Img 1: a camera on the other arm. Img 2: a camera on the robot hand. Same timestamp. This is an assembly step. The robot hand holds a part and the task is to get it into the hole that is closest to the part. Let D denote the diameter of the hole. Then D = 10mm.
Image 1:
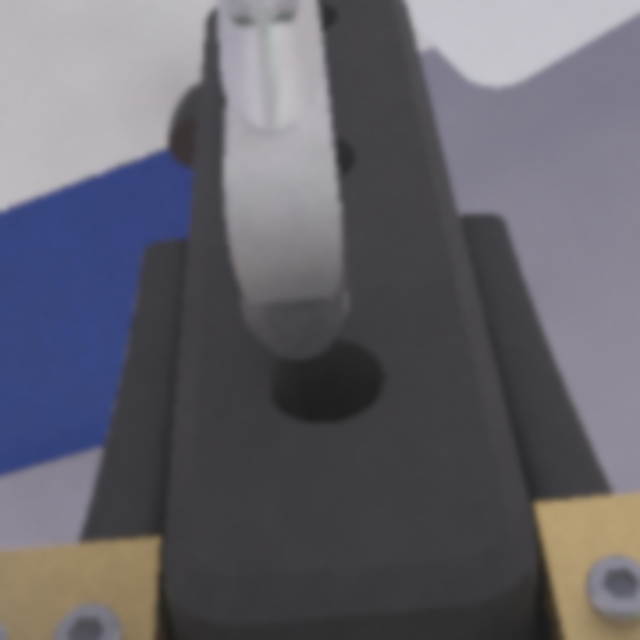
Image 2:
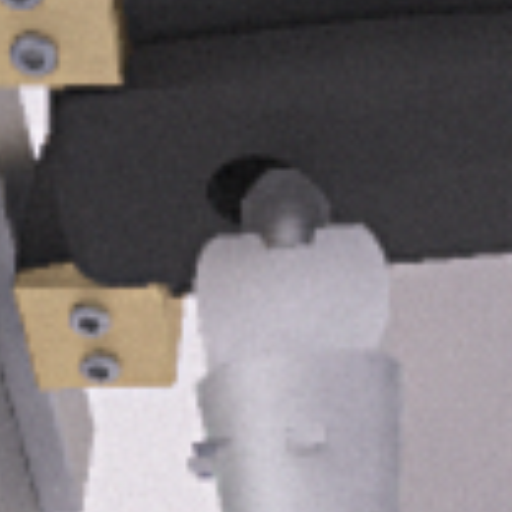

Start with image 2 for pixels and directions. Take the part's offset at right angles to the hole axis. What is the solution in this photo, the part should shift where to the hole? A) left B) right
A
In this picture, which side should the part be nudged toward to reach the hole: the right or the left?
It should be nudged toward the left.
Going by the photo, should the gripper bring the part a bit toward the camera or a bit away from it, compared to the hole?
A bit away from the camera, 2 mm.
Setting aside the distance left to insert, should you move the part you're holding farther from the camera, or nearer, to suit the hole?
Farther
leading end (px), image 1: [299, 335]
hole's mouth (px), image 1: [325, 379]
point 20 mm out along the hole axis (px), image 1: [308, 180]
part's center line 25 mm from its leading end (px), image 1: [274, 80]
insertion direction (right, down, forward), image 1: [0.06, 0.89, 0.45]
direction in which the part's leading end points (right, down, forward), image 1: [0.06, 0.89, 0.45]
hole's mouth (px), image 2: [253, 191]
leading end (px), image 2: [282, 188]
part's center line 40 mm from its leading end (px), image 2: [310, 487]
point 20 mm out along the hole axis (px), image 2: [263, 326]
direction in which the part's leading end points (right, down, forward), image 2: [-0.10, -0.72, 0.68]
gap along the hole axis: 2 mm
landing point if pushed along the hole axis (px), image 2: [281, 174]
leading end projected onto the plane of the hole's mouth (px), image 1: [301, 355]
